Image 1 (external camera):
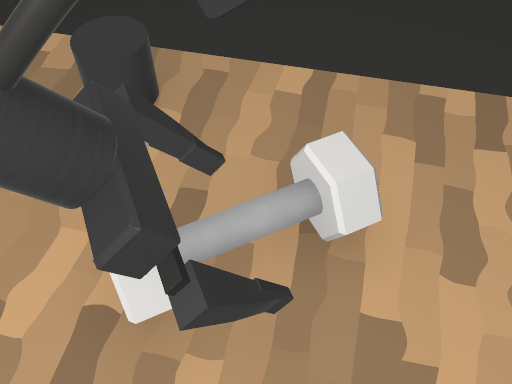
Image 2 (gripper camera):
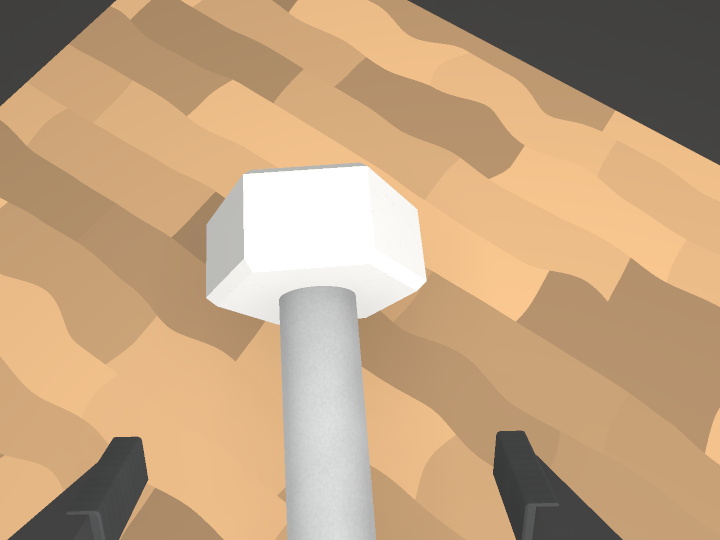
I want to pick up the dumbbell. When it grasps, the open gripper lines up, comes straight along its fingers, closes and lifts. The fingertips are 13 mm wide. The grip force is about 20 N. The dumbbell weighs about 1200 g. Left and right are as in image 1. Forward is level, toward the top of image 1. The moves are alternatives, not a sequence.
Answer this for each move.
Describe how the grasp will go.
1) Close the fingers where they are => It's held firmly, and lifts cleanly.
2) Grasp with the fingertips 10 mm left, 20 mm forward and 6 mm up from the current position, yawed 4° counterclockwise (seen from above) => It's held firmly, and lifts cleanly.
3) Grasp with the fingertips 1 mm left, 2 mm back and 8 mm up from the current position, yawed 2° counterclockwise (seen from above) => It's held firmly, and lifts cleanly.
